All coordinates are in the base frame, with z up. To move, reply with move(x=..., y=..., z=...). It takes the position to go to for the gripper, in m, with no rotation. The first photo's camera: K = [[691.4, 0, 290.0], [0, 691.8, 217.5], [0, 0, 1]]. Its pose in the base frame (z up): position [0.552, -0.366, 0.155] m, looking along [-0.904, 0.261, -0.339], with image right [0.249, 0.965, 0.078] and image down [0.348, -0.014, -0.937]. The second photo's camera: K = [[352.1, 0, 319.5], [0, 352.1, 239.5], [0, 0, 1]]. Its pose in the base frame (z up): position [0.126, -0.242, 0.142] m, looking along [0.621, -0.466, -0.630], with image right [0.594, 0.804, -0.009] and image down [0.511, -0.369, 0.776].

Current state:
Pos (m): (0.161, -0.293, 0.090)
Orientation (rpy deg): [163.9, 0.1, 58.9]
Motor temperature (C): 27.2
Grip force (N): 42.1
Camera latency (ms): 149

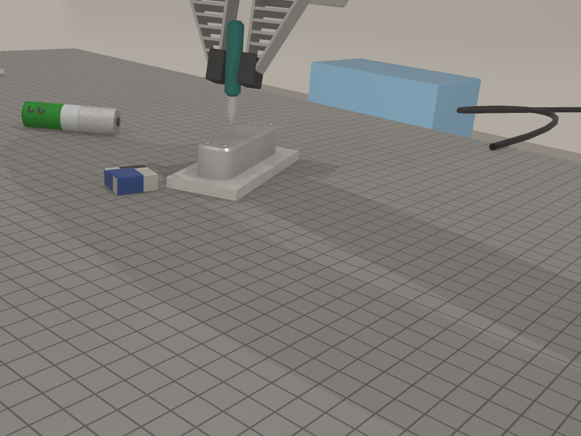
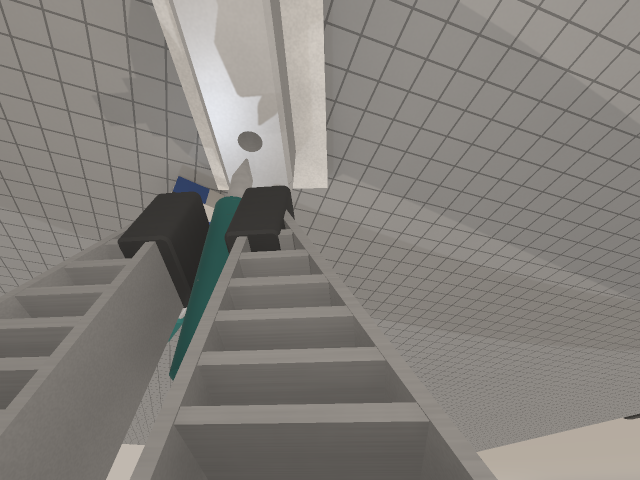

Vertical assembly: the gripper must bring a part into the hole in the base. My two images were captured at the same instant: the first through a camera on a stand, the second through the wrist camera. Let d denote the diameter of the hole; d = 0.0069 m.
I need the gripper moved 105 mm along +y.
move(x=0.161, y=-0.188, z=0.090)
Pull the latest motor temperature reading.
27.2 C
